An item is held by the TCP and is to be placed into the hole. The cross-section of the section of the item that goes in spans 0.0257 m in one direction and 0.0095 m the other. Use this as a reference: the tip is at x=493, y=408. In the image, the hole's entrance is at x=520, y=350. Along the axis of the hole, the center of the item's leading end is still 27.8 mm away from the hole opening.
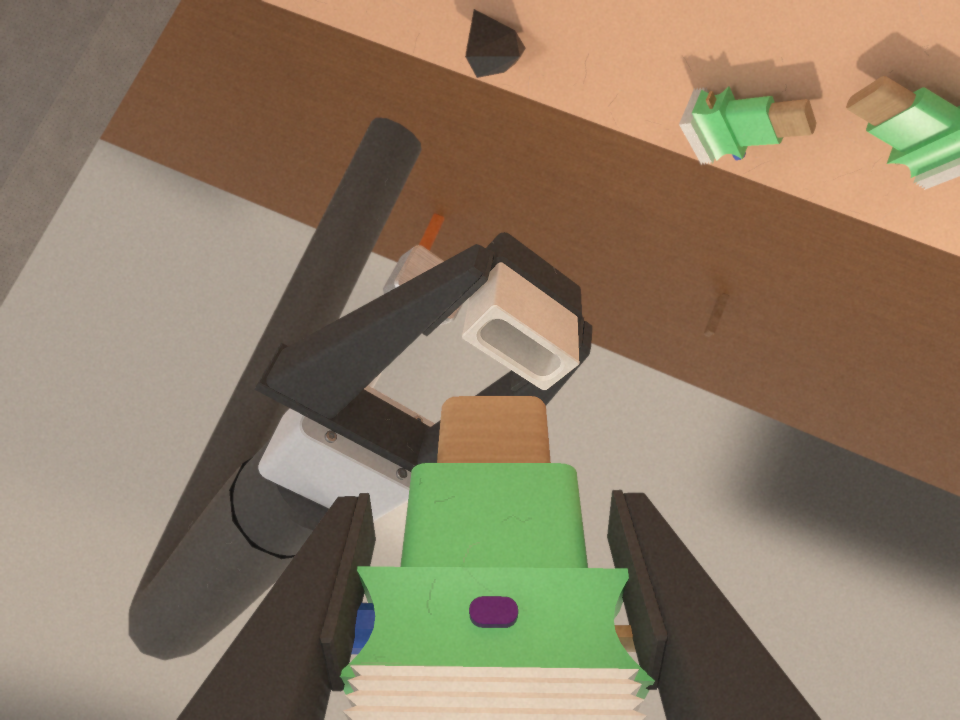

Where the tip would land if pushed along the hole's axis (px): x=501, y=337
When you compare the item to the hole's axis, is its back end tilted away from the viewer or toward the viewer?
Away
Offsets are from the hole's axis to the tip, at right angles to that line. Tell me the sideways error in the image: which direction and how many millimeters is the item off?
Left, 6 mm
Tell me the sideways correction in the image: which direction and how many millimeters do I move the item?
Right, 6 mm
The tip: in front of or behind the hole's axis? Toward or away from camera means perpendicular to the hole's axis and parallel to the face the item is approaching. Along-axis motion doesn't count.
In front
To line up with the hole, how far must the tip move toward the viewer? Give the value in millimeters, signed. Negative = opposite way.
-4
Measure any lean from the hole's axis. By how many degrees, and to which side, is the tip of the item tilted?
5° to the left
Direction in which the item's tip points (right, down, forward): [0.02, -0.70, 0.71]
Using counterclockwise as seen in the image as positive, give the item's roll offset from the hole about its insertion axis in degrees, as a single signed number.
38
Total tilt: 5 degrees
